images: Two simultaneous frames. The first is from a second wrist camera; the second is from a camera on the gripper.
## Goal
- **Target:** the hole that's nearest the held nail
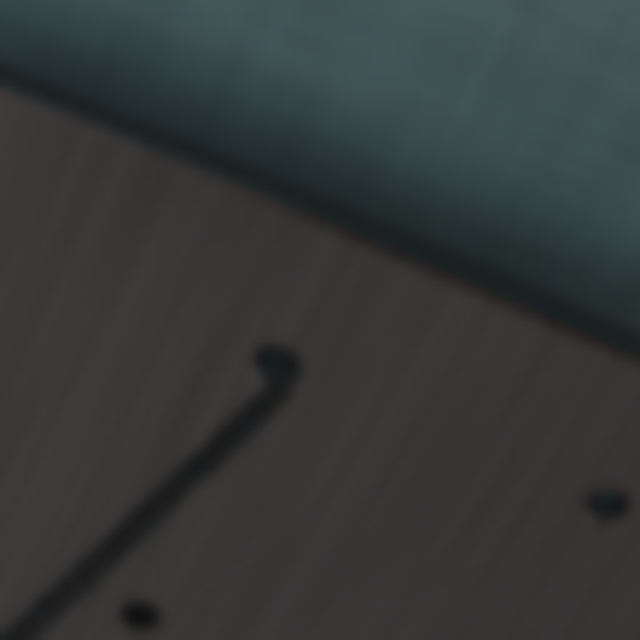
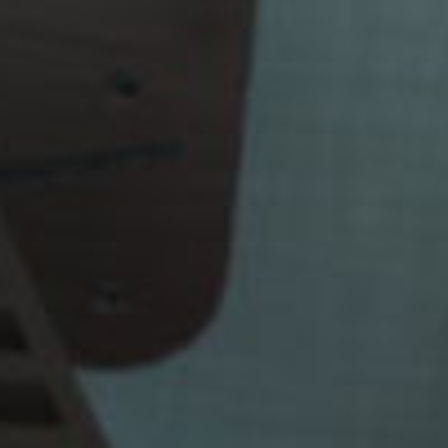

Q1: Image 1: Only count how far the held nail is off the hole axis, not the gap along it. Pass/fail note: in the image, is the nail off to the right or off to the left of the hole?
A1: Off to the right
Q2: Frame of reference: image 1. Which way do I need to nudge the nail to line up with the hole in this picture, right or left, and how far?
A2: Left, 1.9 mm
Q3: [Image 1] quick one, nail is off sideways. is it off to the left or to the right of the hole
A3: to the right
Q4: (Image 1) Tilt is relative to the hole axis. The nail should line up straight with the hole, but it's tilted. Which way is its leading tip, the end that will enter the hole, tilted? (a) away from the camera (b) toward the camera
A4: b
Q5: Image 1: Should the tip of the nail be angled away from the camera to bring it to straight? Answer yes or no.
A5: yes
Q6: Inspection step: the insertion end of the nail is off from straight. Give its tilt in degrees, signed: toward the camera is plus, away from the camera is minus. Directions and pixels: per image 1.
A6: 9°
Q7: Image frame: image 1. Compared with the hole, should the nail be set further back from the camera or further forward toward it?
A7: Further back
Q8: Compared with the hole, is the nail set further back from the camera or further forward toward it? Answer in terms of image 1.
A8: Further forward
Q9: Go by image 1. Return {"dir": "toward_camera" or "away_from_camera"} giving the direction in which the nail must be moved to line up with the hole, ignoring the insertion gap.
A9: {"dir": "away_from_camera"}
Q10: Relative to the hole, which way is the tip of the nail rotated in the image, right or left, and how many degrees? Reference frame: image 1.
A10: Right, 27 degrees
